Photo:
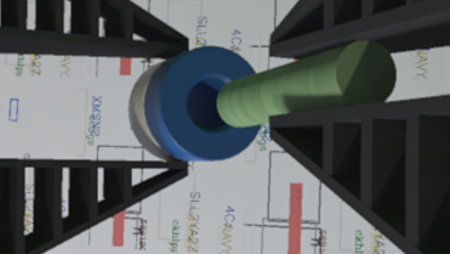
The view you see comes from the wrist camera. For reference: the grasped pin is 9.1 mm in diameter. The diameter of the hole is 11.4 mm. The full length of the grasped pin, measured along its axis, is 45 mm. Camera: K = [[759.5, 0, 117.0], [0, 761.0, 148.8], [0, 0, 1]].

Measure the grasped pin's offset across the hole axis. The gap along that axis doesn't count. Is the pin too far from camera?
No
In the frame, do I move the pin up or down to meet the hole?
up
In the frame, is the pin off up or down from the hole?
down
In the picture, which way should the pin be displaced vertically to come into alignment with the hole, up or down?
Up
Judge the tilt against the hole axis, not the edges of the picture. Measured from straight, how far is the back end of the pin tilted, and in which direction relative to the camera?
3.5°, toward the camera
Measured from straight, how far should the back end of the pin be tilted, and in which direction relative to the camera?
3.5°, away from the camera
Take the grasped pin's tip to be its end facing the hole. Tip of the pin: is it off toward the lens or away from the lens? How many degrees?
Away from the lens, 3.5°
